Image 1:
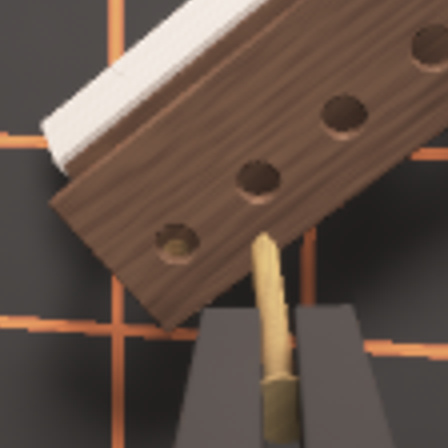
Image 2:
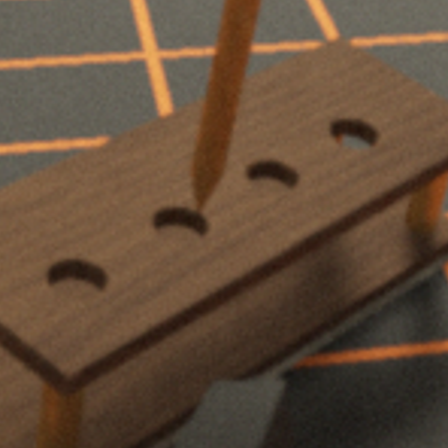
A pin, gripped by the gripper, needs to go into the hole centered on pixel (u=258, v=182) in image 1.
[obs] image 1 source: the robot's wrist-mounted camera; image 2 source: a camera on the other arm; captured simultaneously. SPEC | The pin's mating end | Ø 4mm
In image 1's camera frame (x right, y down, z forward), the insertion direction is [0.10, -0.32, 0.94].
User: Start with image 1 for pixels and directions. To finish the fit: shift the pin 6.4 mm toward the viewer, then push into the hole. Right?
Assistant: Yes. It's already straight, so go ahead.
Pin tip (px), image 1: [262, 234]
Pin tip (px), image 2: [198, 210]
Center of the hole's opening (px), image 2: [180, 224]
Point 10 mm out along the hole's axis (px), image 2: [191, 161]
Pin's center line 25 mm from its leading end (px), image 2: [235, 36]
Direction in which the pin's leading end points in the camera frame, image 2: [-0.24, 0.80, 0.55]
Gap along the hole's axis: 7.2 mm
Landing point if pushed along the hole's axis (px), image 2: [190, 256]
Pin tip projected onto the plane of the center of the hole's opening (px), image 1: [261, 218]
